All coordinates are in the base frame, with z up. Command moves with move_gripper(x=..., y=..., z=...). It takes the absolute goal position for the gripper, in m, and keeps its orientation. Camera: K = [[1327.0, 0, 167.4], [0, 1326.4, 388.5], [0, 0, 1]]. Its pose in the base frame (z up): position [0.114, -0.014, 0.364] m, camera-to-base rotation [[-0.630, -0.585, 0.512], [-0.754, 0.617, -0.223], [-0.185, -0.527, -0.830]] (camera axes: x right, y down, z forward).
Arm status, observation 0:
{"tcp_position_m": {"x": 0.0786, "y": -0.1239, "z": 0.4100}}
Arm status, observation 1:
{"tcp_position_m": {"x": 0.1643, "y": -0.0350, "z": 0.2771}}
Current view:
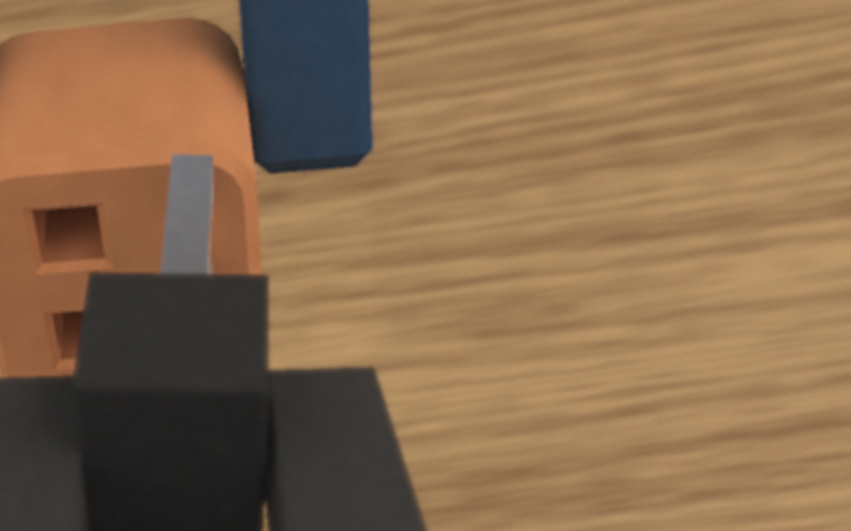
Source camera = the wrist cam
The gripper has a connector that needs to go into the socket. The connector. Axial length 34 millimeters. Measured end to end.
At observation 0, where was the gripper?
{"x": 0.0786, "y": -0.1239, "z": 0.4100}

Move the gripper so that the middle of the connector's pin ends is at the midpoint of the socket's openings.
move_gripper(x=0.1713, y=-0.0249, z=0.2710)
